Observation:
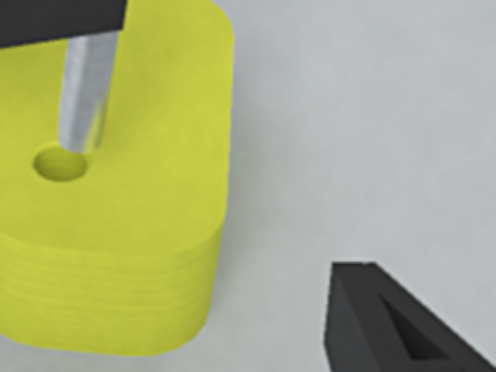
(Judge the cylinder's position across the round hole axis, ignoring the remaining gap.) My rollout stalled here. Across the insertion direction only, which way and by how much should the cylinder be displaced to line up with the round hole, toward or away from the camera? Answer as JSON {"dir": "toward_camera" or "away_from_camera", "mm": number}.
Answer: {"dir": "away_from_camera", "mm": 5}
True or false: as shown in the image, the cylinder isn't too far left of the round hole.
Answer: True
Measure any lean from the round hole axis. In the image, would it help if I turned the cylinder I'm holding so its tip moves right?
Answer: Yes
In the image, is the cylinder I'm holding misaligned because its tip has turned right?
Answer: No
